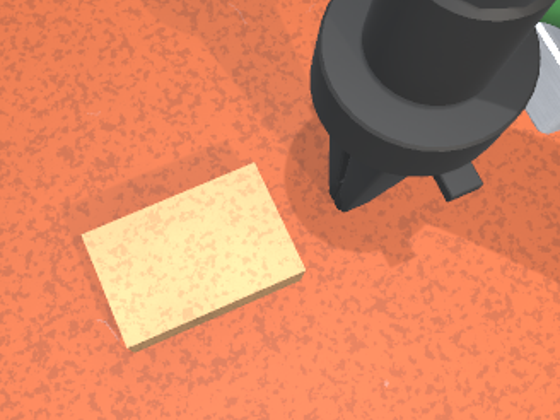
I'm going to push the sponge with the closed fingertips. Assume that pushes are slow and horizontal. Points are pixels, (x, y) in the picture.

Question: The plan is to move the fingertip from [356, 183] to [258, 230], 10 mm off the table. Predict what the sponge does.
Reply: It slides along with almost no turn.
